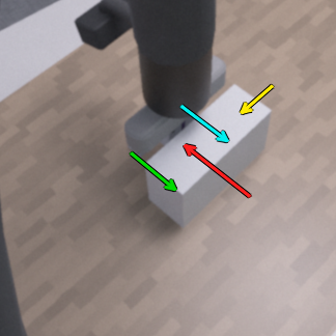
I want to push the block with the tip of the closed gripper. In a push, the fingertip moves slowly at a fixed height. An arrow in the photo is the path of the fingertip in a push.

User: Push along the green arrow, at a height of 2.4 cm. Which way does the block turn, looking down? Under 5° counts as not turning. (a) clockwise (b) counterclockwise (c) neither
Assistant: b
